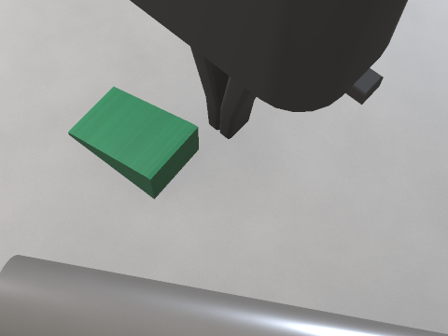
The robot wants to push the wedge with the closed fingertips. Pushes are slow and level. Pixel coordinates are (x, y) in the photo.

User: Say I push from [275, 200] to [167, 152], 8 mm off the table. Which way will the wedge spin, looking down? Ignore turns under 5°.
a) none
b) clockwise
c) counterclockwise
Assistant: a
